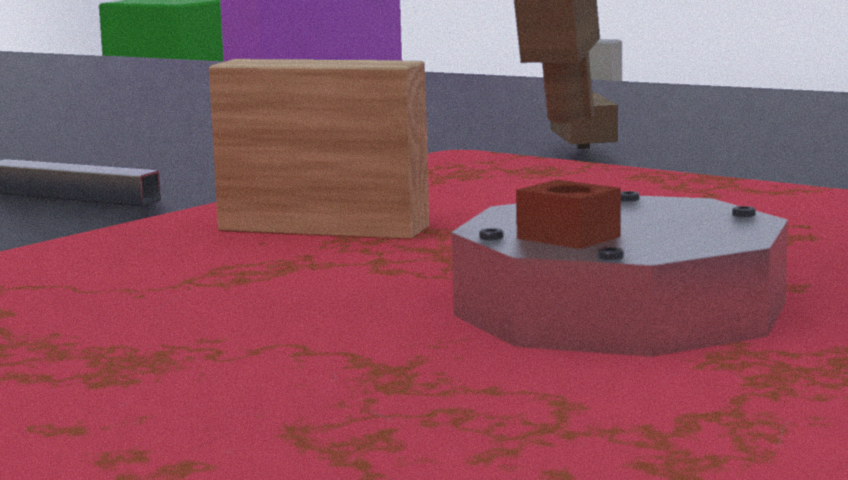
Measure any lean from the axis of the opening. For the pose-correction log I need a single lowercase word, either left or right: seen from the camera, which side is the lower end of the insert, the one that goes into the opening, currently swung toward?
right
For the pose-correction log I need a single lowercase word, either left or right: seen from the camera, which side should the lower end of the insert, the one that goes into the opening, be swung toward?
left
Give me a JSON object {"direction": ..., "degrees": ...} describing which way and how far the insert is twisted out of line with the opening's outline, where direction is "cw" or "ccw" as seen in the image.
{"direction": "ccw", "degrees": 20}
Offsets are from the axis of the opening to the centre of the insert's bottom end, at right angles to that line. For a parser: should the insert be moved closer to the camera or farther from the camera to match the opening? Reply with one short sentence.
It should be moved closer to the camera.
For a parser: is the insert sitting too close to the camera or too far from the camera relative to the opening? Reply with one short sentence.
It is too far from the camera.
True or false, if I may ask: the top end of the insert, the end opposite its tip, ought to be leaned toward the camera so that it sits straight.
False
